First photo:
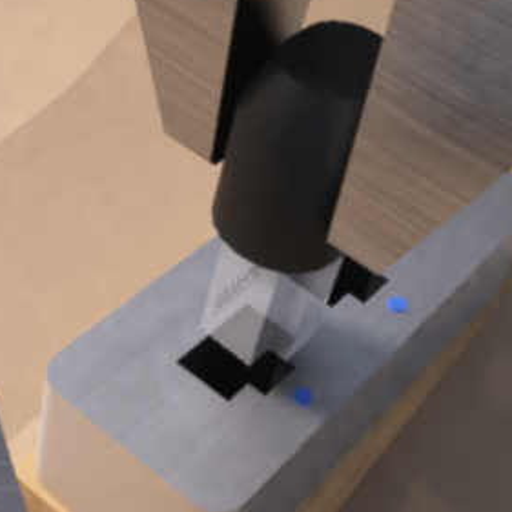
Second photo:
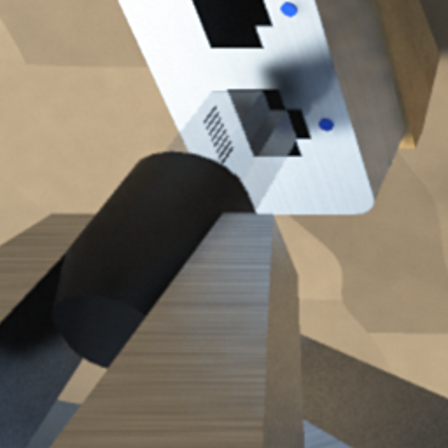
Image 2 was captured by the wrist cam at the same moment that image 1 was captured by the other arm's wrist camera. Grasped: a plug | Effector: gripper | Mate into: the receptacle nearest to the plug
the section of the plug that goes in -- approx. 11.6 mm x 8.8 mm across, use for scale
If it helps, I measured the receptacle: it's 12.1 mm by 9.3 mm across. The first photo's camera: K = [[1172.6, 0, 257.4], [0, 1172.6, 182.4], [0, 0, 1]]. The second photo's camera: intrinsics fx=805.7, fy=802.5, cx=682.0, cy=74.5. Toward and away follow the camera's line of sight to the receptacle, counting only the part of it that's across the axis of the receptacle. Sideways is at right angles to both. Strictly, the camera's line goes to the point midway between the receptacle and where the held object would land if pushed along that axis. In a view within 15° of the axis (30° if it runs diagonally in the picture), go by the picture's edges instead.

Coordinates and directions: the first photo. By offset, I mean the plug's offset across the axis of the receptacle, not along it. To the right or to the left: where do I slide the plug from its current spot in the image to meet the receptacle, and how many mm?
To the left, 1 mm
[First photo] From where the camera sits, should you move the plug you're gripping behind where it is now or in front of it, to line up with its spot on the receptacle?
In front
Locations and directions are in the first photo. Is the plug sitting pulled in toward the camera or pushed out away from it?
Pushed out away from the camera, 2 mm.
